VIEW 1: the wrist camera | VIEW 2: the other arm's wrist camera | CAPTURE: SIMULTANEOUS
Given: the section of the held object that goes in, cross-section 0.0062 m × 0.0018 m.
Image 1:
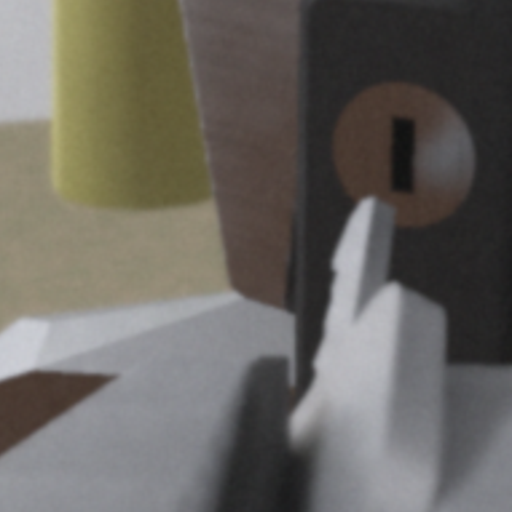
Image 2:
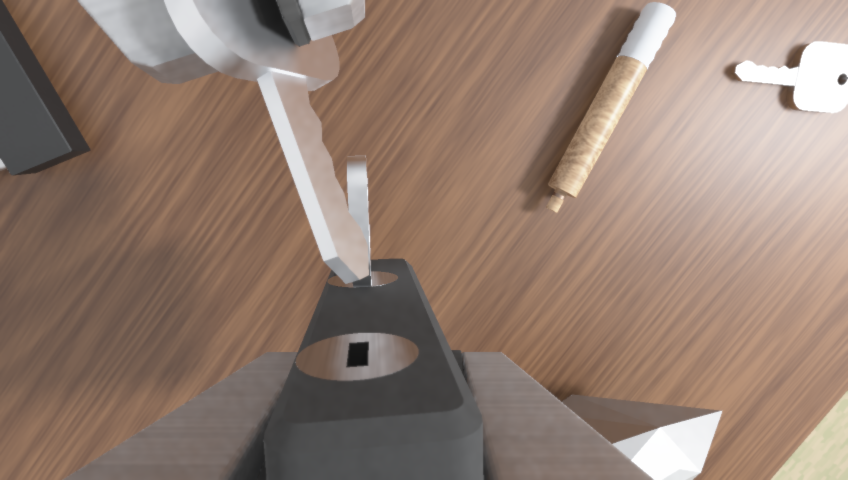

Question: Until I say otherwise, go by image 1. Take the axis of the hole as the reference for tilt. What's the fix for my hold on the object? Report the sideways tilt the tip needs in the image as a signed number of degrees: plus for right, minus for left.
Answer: 17.0°

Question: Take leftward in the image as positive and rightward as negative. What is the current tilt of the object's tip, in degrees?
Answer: 17.0°

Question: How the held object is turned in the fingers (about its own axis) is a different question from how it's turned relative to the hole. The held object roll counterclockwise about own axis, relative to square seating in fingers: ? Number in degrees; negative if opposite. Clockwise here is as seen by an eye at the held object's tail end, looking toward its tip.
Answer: -29.5

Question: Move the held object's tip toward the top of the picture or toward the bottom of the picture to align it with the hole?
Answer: Up

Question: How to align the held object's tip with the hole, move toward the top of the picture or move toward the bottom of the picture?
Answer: Up

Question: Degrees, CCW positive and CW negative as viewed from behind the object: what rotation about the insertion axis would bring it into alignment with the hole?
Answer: 30.1°

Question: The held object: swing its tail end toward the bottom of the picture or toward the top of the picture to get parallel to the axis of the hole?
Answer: Up
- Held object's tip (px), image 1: [366, 215]
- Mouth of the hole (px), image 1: [402, 155]
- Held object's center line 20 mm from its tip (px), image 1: [339, 373]
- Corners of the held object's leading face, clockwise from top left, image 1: [362, 200], [383, 211], [371, 229], [350, 219]
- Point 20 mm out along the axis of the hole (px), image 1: [295, 243]
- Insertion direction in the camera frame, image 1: [0.29, -0.20, 0.94]
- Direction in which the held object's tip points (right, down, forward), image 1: [-0.01, -0.35, 0.94]
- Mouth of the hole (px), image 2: [358, 354]
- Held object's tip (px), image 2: [357, 279]
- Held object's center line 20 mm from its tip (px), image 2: [291, 96]
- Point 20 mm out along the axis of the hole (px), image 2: [348, 151]
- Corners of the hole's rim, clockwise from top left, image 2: [349, 343], [368, 341], [368, 366], [346, 368]
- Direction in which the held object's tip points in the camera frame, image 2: [0.34, 0.94, 0.03]
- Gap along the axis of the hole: 7.0 mm
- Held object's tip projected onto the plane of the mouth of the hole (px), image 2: [360, 344]
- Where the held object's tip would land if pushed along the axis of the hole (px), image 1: [399, 186]

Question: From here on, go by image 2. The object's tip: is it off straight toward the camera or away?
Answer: Toward, by 8.4°.

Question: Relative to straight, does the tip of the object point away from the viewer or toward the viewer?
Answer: toward
